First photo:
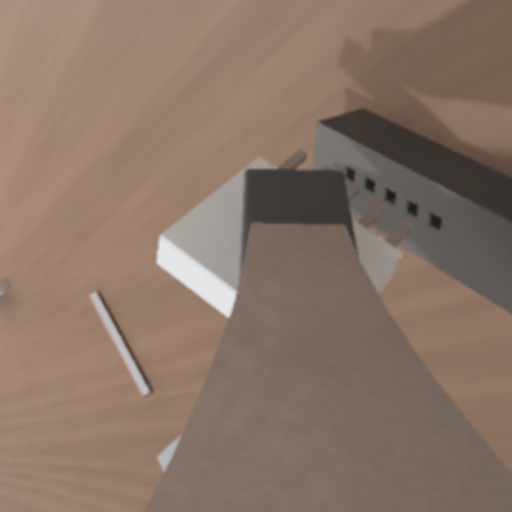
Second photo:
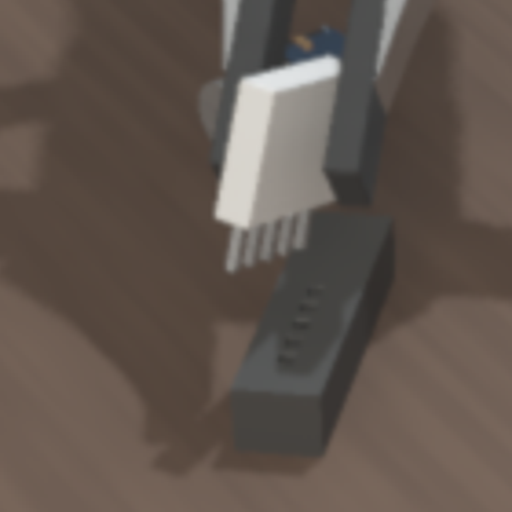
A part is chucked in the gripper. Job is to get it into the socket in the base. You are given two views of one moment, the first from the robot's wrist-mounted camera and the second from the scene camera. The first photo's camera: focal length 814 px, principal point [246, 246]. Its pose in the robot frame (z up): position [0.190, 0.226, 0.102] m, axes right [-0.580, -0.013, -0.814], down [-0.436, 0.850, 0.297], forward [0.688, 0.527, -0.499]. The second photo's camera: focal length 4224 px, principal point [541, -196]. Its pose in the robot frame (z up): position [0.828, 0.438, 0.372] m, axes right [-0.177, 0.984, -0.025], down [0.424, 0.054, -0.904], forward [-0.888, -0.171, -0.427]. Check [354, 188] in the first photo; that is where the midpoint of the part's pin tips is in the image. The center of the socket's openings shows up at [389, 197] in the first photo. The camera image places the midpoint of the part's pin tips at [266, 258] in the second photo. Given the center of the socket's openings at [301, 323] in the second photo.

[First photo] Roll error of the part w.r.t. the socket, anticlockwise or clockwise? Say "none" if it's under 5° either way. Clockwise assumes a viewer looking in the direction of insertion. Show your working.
Across its leading end, its midline runs from [299, 152] to [413, 227]
Matched to the socket, that would run from [297, 169] to [417, 209]
So it's rolled about 19° clockwise
Answer: clockwise

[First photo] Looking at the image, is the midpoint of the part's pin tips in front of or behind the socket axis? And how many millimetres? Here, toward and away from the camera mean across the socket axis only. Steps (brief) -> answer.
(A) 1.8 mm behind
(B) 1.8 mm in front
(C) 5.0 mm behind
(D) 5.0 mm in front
The first photo: leading end at [354, 188], socket at [389, 197]
The second photo: leading end at [266, 258], socket at [301, 323]
Let g be the gap along the axis, d the offset away from the first photo's camera, and s the offset downward in the first photo
s ≈ -3.3 mm
In the first photo it looks 4.6 mm out along the axis: 0.76 g + 0.65 d + 0.01 s = 4.6
In the second photo it looks 10.6 mm out along the axis: 0.85 g - 0.49 d + 0.2 s = 10.6
Solving: g = 10.4 mm, d = -5.0 mm
Answer: D

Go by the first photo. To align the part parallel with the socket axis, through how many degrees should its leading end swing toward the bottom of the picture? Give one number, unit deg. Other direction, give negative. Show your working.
Leading end at [354, 188]
30 mm back along its center line: [234, 300]
If it were straight, that would be at [191, 245]
The difference has a component of 66.0 px toward the bottom of the picture
At about 7.33 px/mm, that's 66.0 / 7.33 = 9.0 mm
Its rear end leans asin(9.0 / 30) = 17° that way, so its leading end points toward the top of the picture
Answer: 17

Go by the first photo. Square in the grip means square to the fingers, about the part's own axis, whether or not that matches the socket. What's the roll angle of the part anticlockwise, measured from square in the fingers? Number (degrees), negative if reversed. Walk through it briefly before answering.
Across its leading end, its midline runs from [299, 152] to [413, 227]
Square in the fingers, that would run from [297, 168] to [417, 211]
So it's rolled about 18° clockwise
Answer: -18

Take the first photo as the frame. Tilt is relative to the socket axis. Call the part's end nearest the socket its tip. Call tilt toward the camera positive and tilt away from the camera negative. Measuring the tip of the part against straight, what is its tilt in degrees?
-7°
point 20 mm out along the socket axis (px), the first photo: [296, 231]
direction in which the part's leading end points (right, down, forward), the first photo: [0.62, -0.54, 0.57]
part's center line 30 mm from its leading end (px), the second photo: [300, 78]
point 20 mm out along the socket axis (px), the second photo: [294, 214]
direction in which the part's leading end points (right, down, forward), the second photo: [-0.19, 0.96, 0.19]
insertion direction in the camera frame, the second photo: [0.02, 0.90, 0.43]
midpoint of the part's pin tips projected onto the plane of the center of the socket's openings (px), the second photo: [269, 314]
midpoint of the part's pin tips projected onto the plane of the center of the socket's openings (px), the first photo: [402, 171]

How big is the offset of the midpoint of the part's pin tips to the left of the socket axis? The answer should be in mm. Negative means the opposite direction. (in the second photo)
4.9

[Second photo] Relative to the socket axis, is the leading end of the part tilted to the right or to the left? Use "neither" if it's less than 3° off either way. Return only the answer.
left

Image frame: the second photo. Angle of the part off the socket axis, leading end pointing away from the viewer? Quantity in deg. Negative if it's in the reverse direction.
-13
